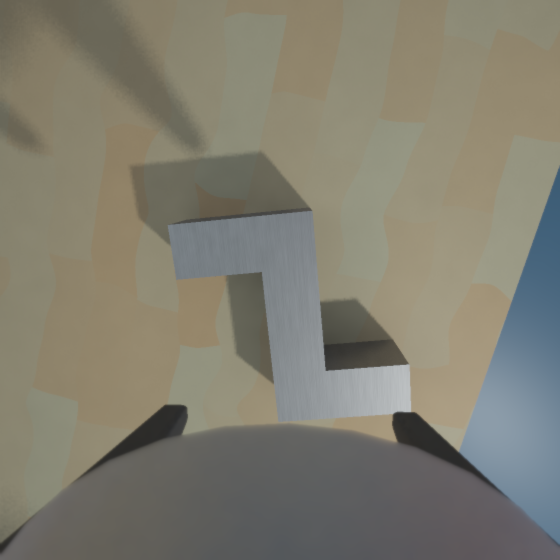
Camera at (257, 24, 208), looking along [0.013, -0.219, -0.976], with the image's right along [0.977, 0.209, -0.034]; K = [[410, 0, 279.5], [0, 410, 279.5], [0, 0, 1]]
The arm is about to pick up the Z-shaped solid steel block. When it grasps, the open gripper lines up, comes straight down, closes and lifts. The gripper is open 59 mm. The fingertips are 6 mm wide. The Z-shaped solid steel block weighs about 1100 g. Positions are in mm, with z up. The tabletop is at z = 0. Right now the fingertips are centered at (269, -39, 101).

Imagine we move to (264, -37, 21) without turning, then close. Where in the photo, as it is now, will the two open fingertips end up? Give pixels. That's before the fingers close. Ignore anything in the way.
(219, 318) and (342, 321)

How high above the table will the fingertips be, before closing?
21 mm

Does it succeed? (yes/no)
yes

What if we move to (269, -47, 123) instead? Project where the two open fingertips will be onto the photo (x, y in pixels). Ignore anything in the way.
(159, 492) and (403, 501)

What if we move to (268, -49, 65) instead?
(202, 386) and (358, 391)

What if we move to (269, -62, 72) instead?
(197, 427) and (357, 432)

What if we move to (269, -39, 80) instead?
(203, 381) and (377, 386)

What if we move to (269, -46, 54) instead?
(214, 367) and (360, 371)

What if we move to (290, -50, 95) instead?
(251, 450) and (443, 456)

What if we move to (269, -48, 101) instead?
(182, 441) and (383, 448)
